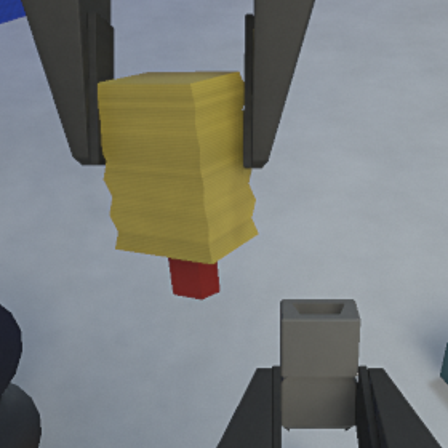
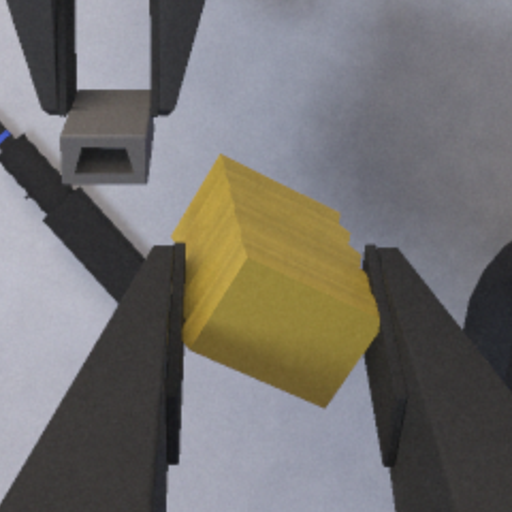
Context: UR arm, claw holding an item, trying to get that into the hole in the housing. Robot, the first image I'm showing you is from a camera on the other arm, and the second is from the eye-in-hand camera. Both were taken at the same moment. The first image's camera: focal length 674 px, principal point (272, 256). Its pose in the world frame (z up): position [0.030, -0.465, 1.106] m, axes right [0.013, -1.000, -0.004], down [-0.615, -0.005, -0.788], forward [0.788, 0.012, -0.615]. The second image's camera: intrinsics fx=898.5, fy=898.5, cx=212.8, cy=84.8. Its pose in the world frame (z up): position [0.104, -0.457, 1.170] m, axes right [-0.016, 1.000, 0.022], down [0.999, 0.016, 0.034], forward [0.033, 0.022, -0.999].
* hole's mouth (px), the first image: (319, 308)
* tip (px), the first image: (194, 293)
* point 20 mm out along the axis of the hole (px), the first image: (322, 204)
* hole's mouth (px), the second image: (104, 160)
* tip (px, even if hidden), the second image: (247, 195)
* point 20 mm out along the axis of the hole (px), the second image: (90, 217)
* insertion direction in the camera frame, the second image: [-0.02, -0.33, 0.95]
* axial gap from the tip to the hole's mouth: 0.4 mm
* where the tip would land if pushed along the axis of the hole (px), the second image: (247, 194)
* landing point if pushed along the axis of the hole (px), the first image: (194, 295)
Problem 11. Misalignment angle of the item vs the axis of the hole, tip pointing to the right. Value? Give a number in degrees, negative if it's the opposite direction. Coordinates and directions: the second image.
-4
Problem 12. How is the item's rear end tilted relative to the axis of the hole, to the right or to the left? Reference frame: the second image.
right
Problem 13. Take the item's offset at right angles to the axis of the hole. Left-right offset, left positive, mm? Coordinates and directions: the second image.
-24.0 mm
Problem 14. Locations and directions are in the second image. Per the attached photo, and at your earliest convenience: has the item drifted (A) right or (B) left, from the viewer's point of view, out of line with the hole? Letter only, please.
A
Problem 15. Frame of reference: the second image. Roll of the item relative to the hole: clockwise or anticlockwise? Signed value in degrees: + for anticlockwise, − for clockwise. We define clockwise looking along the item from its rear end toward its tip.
-29
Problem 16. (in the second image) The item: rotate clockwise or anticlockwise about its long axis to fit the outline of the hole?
anticlockwise
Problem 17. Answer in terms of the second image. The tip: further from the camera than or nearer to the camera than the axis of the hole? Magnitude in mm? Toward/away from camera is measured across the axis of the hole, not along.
further, 4.8 mm
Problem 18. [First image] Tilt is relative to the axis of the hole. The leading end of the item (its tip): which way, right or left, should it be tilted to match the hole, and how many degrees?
Left, 4°
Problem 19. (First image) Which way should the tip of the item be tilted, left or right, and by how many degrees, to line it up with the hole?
Left, 4 degrees
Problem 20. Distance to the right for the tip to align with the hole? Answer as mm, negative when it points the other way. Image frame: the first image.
23.6
